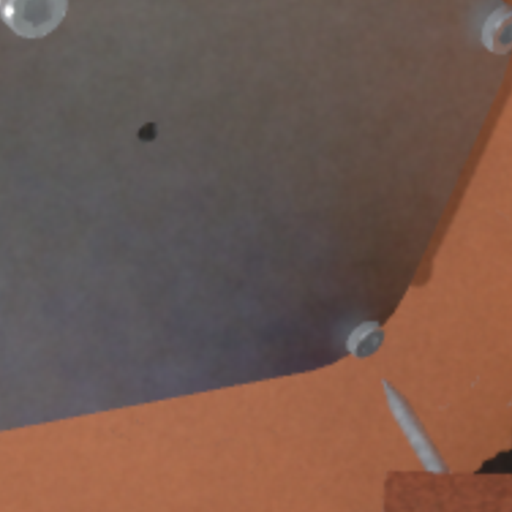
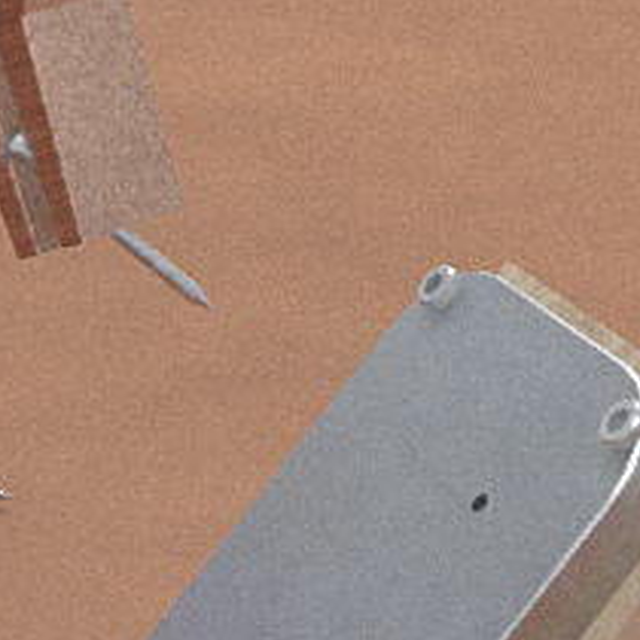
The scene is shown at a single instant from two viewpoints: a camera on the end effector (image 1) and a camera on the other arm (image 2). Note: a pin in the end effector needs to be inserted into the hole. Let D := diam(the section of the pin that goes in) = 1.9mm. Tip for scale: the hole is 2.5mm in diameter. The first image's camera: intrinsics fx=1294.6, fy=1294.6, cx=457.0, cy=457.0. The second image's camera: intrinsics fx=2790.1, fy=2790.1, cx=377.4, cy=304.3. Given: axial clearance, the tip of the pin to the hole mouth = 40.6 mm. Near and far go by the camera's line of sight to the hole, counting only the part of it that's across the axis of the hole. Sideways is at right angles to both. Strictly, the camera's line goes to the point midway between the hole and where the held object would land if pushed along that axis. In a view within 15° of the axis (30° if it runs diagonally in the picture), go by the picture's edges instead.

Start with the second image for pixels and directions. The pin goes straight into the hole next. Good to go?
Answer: No. Tilt the pin's rear end 3° down in the image and 12° toward the camera, pivoting on its leading end. Then guide it straight in.
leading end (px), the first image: (383, 379)
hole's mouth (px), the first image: (148, 132)
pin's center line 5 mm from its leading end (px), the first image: (410, 423)
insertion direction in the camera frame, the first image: [-0.62, -0.67, 0.42]
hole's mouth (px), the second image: (479, 503)
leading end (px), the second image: (213, 310)
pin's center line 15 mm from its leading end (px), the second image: (104, 219)
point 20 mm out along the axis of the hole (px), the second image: (353, 409)
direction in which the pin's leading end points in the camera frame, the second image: [0.73, 0.62, 0.28]
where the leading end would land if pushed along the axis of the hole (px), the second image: (477, 506)
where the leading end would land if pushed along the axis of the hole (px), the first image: (152, 130)
